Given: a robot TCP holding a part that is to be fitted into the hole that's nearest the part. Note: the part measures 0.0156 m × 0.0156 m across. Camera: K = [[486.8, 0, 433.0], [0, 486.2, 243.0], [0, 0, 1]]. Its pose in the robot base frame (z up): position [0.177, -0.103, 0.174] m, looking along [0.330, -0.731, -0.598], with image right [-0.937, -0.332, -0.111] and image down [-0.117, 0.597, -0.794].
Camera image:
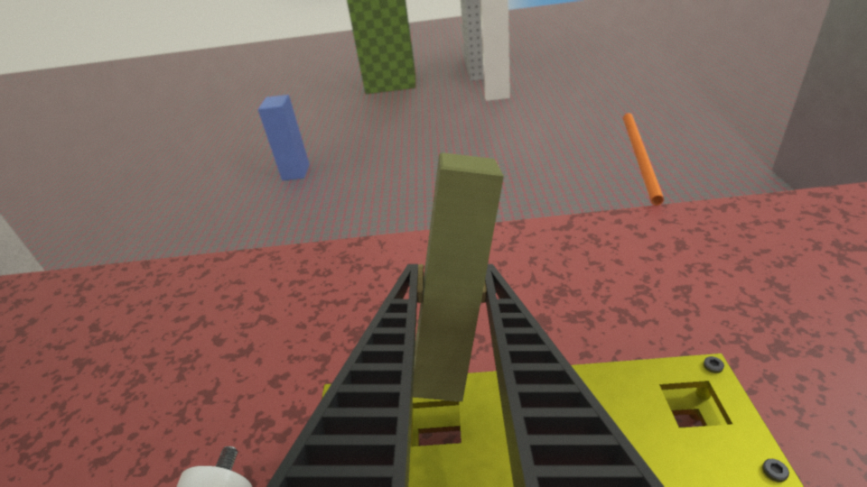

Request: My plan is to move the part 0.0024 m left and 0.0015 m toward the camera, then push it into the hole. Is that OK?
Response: No. Swing the part's top 15 deg left and 12 deg toward the camera, pivoting on its leading end. Then make that move, and push it straight in.
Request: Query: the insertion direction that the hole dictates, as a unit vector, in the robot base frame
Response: [0.00, 0.00, -1.00]
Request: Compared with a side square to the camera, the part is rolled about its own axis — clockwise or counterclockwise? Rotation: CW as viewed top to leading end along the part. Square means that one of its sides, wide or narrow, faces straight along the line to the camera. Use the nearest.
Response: Counterclockwise
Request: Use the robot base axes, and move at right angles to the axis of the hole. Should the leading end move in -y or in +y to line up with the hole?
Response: +y
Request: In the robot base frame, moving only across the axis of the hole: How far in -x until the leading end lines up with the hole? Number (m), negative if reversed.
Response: -0.0014
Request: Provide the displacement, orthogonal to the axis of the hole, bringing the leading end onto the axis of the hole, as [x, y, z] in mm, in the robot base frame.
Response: [1.4, 2.5, 0.0]
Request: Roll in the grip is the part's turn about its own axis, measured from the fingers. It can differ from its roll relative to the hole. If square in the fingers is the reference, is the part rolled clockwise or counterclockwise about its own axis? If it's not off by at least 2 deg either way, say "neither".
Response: neither
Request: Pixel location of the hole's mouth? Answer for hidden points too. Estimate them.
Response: (435, 422)
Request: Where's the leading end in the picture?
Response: (436, 383)
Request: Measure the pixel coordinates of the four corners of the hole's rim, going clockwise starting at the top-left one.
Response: (411, 402), (458, 399), (461, 443), (410, 446)
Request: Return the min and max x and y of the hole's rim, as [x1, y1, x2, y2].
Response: [410, 399, 461, 446]
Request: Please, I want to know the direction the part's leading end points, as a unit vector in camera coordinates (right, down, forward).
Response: [-0.12, 0.91, 0.39]
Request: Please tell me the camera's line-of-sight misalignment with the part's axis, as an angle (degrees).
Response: 51 deg
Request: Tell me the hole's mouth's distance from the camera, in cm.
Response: 17.3 cm
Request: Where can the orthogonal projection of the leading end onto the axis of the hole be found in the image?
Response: (429, 389)
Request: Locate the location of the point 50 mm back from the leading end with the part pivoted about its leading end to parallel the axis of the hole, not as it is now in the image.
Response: (415, 261)
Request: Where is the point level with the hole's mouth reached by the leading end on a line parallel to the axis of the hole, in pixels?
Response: (442, 416)
